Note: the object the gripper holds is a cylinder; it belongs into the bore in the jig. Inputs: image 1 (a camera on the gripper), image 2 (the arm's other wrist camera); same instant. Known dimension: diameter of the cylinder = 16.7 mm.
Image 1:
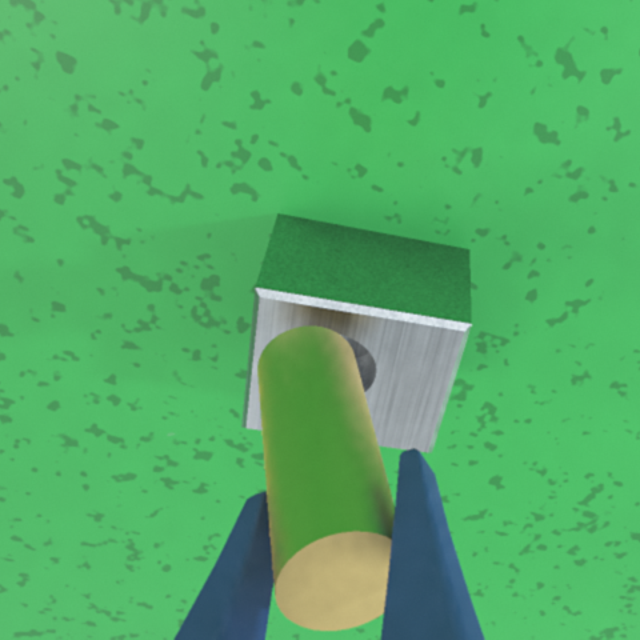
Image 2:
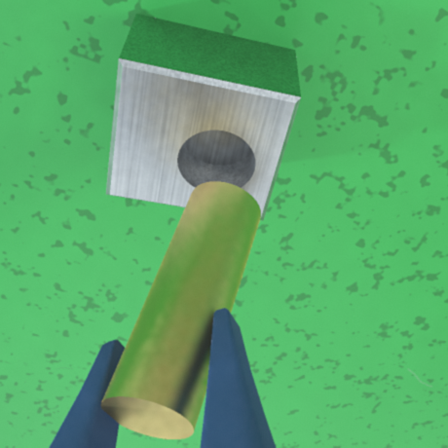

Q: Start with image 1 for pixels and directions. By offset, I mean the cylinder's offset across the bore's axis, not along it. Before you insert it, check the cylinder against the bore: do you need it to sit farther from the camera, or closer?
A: Farther
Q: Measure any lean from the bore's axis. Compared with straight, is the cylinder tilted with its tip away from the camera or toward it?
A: It's tilted with its tip away from the camera.
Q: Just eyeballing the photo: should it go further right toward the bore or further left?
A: It should go further right.
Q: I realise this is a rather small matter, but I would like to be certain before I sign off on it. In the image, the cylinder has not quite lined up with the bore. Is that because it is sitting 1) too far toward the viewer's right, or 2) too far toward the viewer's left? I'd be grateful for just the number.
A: 2
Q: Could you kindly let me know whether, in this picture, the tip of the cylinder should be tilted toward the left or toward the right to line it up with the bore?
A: The tip should be tilted toward the right.
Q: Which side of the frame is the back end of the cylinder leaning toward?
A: Right
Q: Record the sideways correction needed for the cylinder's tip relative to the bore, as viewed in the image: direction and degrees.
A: Right, 11°
